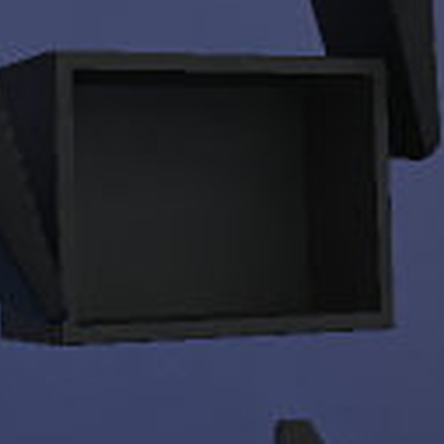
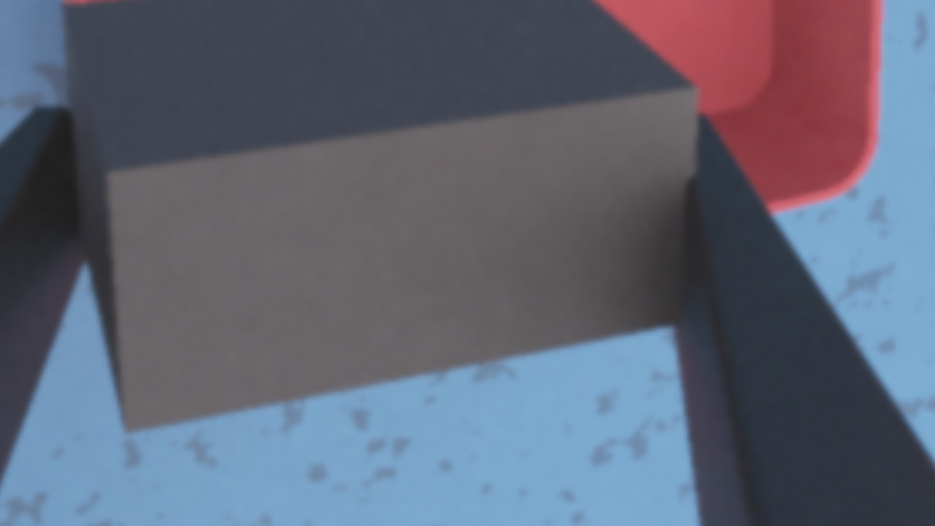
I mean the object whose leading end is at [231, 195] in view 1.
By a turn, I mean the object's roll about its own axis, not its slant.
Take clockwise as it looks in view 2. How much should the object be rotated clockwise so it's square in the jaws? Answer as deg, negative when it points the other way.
+20.4
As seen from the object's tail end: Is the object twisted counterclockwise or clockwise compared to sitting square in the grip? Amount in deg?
20.4° counterclockwise
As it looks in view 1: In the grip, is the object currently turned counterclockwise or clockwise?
Clockwise
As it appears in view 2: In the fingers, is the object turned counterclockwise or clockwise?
Counterclockwise
